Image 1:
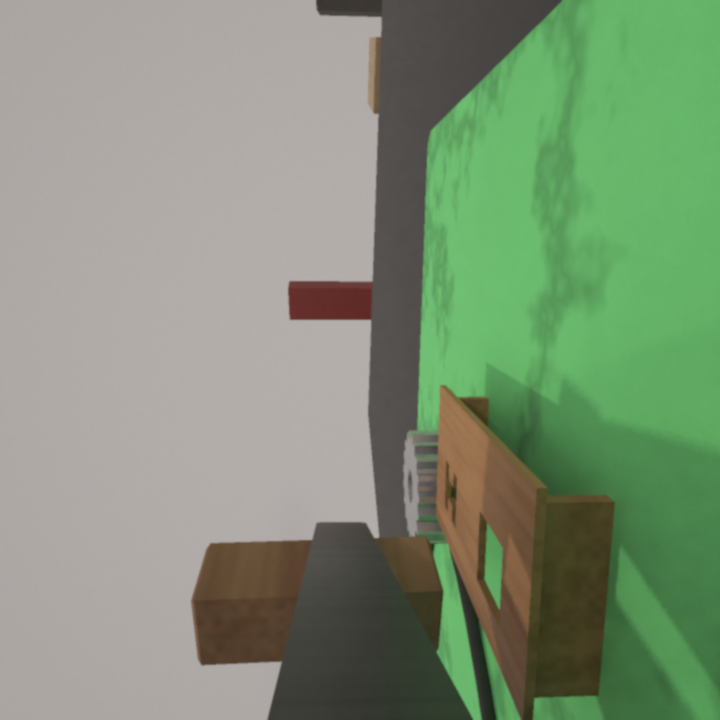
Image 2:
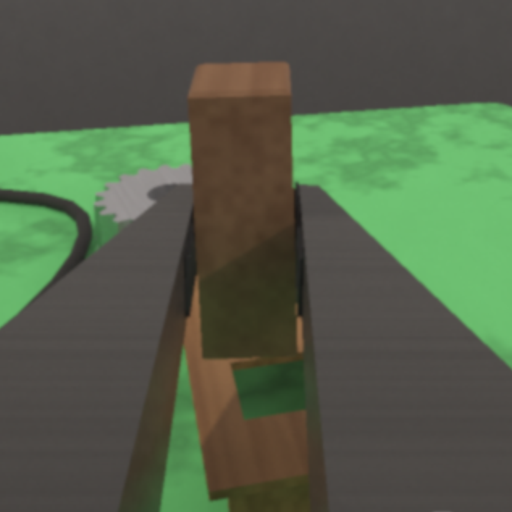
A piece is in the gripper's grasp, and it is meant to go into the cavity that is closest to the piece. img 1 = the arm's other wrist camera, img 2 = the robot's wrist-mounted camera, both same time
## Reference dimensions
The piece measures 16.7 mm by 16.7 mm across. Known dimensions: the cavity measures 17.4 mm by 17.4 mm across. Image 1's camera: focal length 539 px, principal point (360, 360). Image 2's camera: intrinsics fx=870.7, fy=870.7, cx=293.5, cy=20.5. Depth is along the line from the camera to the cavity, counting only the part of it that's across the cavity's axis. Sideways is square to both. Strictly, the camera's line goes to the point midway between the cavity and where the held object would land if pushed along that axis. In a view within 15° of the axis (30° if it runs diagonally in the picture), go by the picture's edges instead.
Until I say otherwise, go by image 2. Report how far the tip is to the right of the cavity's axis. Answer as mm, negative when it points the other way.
-5.4

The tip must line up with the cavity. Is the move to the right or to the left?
Right

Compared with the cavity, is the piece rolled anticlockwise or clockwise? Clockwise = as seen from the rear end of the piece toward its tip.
Clockwise

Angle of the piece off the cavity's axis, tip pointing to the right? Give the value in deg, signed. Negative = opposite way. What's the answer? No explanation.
0

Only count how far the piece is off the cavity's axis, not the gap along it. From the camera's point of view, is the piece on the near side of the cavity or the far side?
The near side.

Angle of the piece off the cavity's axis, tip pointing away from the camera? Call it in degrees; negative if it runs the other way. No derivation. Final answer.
+1

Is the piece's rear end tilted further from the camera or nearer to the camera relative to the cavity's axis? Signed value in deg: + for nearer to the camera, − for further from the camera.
+1

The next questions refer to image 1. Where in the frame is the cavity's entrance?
(488, 565)

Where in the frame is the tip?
(433, 592)

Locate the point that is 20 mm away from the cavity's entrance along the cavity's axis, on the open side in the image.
(398, 567)

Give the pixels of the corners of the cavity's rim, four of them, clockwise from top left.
(479, 510), (502, 548), (498, 626), (476, 579)

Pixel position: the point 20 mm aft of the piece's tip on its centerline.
(342, 596)

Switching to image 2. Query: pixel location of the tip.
(251, 332)

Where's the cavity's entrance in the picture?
(281, 382)

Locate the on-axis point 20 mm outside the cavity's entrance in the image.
(278, 287)

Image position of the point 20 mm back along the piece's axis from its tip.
(247, 234)

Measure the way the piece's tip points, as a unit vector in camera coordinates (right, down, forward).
[0.02, 0.97, 0.25]

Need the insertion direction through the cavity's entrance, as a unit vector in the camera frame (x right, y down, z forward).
[0.03, 0.97, 0.22]

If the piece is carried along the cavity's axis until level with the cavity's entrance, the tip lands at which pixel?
(253, 390)

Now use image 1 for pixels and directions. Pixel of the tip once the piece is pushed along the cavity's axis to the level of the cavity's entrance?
(489, 591)
